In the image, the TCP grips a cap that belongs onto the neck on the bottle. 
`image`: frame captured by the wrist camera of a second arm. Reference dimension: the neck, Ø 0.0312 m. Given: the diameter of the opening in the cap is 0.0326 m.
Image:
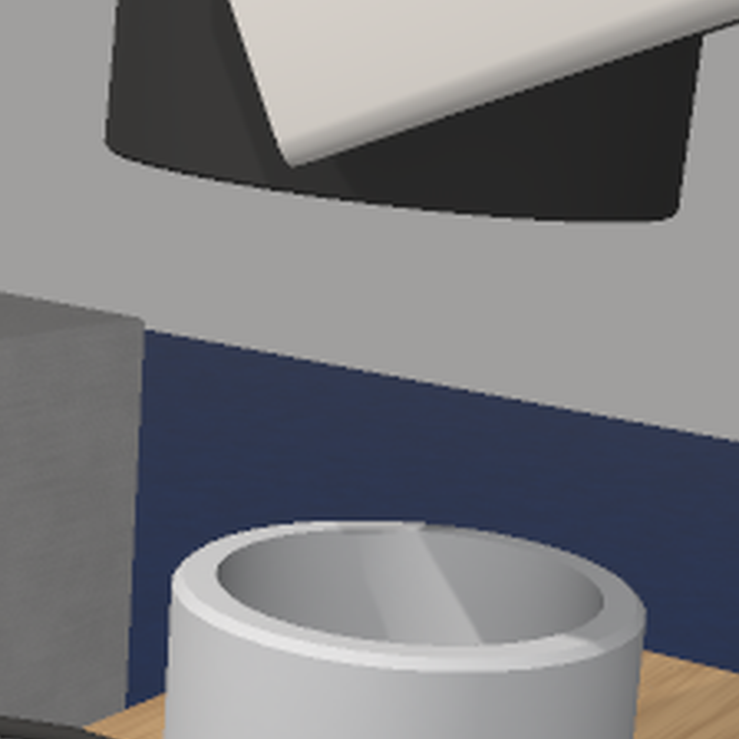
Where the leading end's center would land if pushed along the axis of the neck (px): (363, 576)
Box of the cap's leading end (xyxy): [105, 139, 677, 223]
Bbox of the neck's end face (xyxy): [182, 520, 636, 657]

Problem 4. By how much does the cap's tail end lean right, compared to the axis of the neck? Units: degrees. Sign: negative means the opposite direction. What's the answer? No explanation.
2.4

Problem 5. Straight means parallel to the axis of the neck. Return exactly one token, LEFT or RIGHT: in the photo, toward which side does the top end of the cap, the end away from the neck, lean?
RIGHT
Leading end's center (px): (392, 178)
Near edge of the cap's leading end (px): (386, 206)
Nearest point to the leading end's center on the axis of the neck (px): (441, 182)
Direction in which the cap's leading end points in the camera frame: [-0.12, 0.98, 0.19]
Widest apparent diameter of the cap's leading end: 576 px
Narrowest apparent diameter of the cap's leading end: 51 px
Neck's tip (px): (410, 582)
